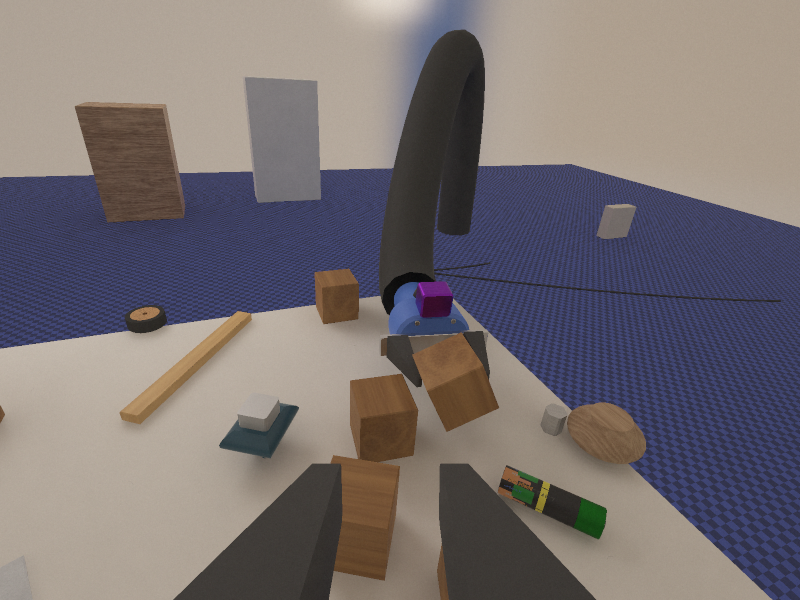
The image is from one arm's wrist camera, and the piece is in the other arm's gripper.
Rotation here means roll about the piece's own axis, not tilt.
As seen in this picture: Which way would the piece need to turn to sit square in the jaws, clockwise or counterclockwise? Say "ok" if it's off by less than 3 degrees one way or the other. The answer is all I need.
clockwise

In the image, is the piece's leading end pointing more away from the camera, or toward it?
toward
